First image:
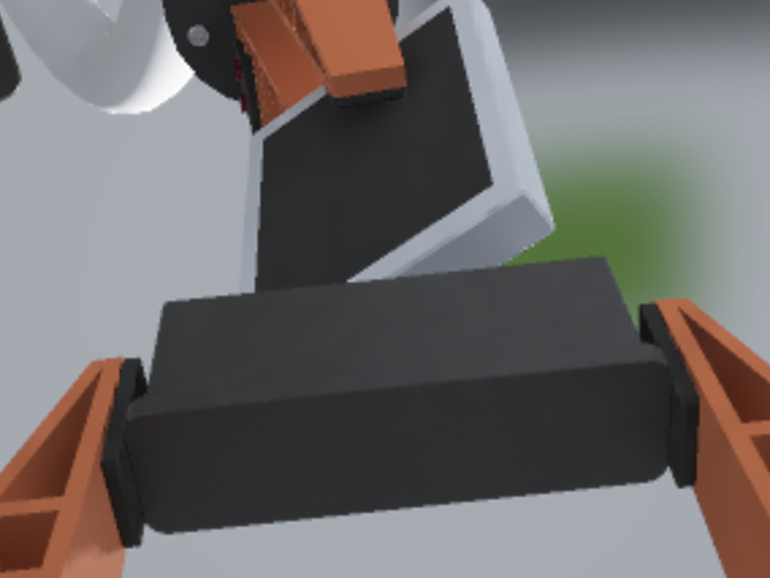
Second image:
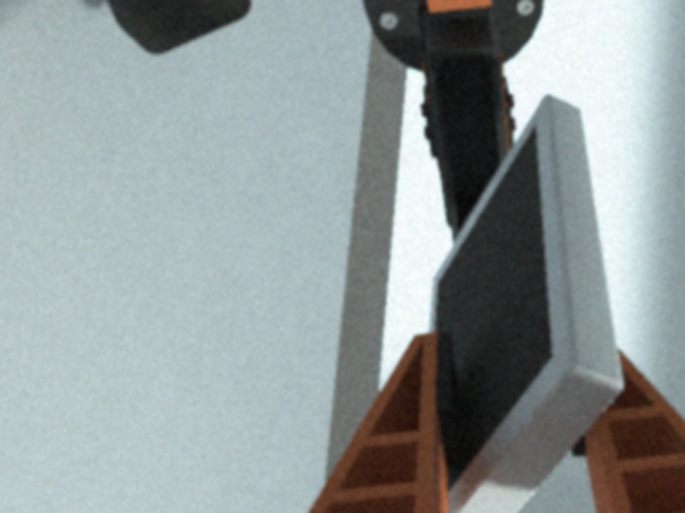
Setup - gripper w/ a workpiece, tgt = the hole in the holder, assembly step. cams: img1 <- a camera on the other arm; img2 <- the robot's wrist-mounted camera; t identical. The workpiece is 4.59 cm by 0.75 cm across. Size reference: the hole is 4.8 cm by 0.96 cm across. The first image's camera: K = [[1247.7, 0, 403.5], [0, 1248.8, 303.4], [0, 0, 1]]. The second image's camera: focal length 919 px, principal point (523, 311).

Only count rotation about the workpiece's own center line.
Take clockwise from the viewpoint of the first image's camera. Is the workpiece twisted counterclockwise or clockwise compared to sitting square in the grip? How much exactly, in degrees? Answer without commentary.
Counterclockwise, 32 deg

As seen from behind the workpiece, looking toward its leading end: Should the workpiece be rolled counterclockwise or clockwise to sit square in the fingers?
Counterclockwise

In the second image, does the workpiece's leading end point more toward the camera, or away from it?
Away
